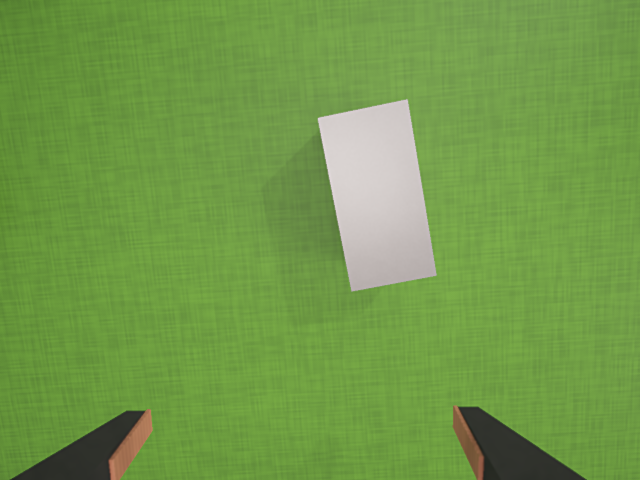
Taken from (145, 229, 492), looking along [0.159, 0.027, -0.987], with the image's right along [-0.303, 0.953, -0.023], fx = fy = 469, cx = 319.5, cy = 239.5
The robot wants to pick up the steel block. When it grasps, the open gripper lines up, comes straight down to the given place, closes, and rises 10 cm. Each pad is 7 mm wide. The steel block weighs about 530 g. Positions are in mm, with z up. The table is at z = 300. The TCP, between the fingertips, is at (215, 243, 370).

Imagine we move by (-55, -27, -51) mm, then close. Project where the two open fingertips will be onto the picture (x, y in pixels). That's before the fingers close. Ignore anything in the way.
(169, 195) and (399, 189)

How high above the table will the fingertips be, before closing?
19 mm

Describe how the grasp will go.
A finger hits the steel block on the way in.
